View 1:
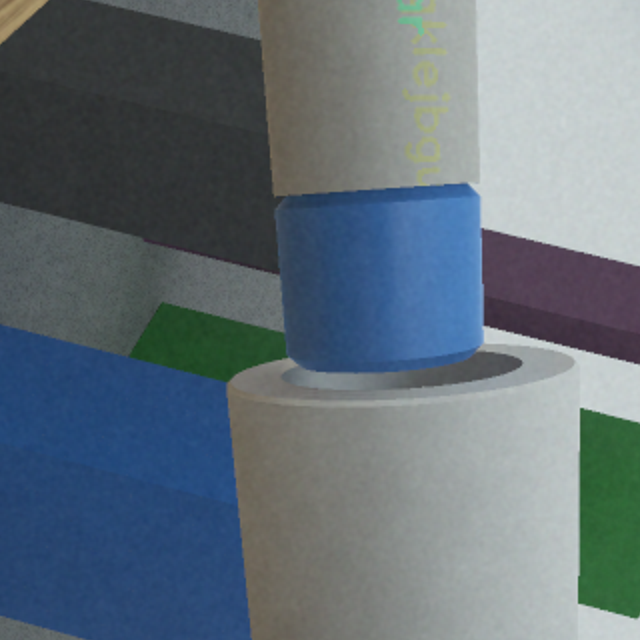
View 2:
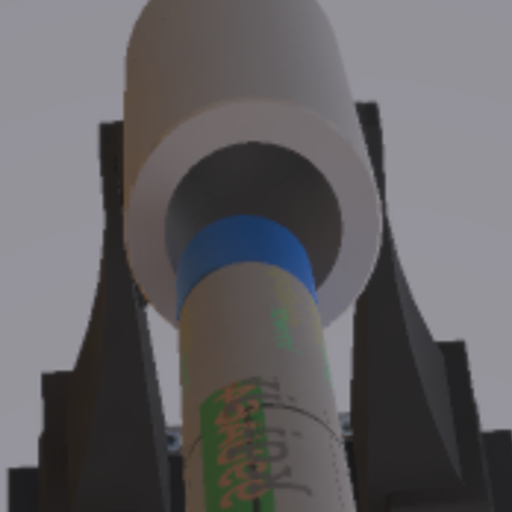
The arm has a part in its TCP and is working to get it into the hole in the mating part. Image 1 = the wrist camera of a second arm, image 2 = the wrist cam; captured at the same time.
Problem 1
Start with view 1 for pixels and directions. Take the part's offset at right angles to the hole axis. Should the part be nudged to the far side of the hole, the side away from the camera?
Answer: Yes
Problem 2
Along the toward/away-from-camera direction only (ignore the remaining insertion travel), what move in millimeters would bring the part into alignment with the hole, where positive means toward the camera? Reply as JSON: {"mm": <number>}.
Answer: {"mm": -5}
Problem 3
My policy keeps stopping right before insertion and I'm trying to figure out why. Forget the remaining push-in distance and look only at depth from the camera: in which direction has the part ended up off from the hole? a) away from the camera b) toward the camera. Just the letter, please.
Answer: b
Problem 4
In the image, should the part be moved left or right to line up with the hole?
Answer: Right
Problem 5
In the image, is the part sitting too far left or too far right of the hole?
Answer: Left
